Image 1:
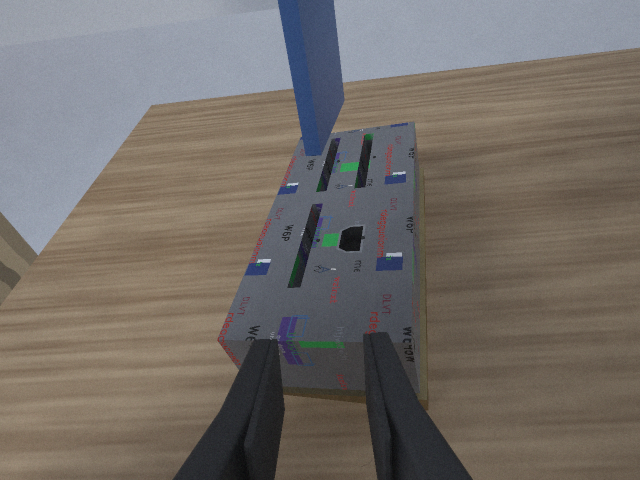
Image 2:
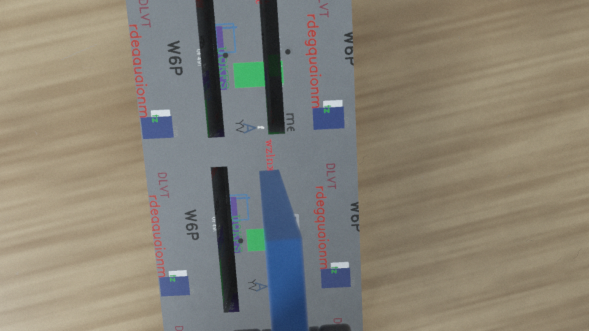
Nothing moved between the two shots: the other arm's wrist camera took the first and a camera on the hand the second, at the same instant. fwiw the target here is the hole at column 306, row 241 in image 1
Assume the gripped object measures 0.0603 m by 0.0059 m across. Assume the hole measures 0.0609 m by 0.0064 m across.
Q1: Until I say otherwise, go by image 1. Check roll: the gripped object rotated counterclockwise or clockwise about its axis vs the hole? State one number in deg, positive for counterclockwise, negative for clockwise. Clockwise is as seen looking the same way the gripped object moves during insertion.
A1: 1
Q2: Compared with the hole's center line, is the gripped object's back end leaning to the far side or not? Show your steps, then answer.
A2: Leading end at [327, 124]
30 mm back along its center line: [317, 48]
If it were straight, that would be at [309, 52]
The difference has a component of 2.0 px to the far side
At about 0.82 px/mm, that's 2.0 / 0.82 = 2.4 mm
Its back end leans asin(2.4 / 30) = 5° that way, so its leading end points to the near side
=> yes
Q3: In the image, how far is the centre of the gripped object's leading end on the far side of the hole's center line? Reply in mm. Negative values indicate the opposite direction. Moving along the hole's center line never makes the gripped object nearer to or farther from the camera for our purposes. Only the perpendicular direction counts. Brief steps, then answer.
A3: Image 1: leading end at [327, 124], hole at [306, 241]
Image 2: leading end at [276, 268], hole at [225, 241]
Let g be the gap along the axis, d the offset away from image 1's camera, and s the offset to the right in image 1
s ≈ 25.1 mm
In image 1 it looks 43.1 mm out along the axis: 0.77 g + 0.64 d - 0.05 s = 43.1
In image 2 it looks 3.2 mm out along the axis: 0.36 g - 0.69 d - 0.62 s = 3.2
Solving: g = 55.9 mm, d = 2.0 mm
=> 2.0
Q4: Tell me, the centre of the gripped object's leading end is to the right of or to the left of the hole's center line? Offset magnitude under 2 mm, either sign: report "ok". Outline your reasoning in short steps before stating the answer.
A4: Leading end at [327, 124], hole at [306, 241]
Gap along the axis ≈ 56.0 mm
Pushed straight in, it lands at [353, 223]
Its miss has a component of 49.3 px right
Scale that way ≈ 1.96 px/mm
Offset = 49.3 / 1.96 = 25.2 mm
=> right
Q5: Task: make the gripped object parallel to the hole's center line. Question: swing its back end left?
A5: yes
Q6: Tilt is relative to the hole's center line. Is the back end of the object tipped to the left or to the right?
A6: right
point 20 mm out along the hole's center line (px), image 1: [295, 211]
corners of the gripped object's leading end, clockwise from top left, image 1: [332, 101], [344, 100], [321, 155], [305, 156]
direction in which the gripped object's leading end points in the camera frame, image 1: [0.14, 0.81, 0.58]
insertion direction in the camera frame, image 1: [0.24, 0.73, 0.64]
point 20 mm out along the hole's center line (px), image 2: [219, 260]
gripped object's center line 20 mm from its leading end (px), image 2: [279, 288]
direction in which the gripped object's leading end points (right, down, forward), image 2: [-0.07, -0.12, 0.99]
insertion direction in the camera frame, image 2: [0.00, -0.24, 0.97]
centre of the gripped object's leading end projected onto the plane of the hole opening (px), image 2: [281, 212]
